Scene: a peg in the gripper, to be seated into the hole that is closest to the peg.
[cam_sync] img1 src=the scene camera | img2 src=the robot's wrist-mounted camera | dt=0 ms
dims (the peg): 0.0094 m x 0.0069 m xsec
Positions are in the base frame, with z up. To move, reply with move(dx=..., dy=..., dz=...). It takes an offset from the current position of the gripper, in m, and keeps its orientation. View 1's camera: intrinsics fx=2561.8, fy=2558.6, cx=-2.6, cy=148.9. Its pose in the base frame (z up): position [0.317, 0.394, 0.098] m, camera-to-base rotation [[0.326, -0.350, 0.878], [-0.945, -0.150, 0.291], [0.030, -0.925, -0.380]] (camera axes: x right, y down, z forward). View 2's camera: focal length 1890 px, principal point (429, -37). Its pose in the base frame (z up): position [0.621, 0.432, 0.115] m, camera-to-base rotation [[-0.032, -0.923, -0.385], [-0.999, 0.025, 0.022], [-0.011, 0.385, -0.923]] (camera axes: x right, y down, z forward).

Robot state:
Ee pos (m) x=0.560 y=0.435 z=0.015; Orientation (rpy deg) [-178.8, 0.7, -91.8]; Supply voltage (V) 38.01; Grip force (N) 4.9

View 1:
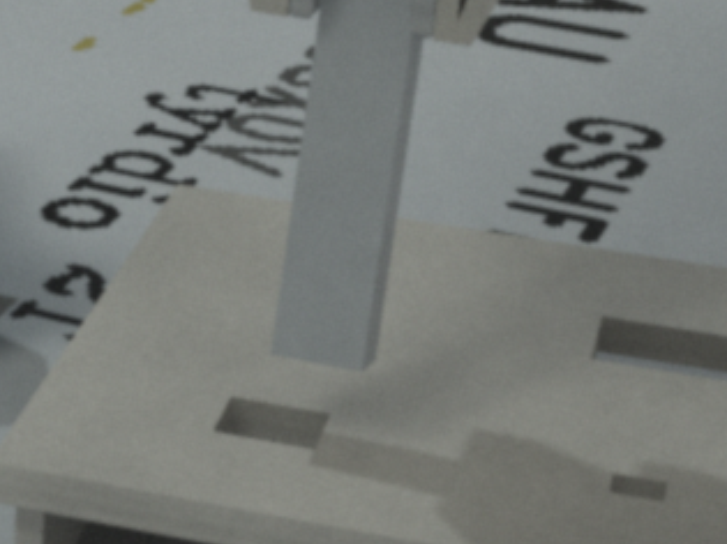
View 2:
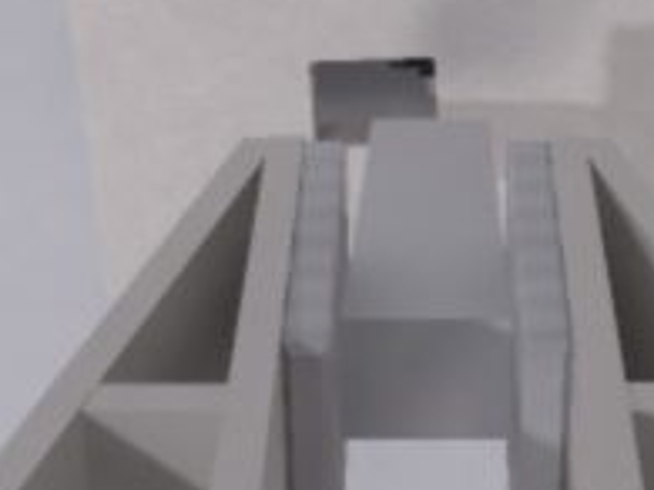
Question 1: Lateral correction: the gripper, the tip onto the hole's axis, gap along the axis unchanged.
move(dx=0.001, dy=0.005, dz=0.000)
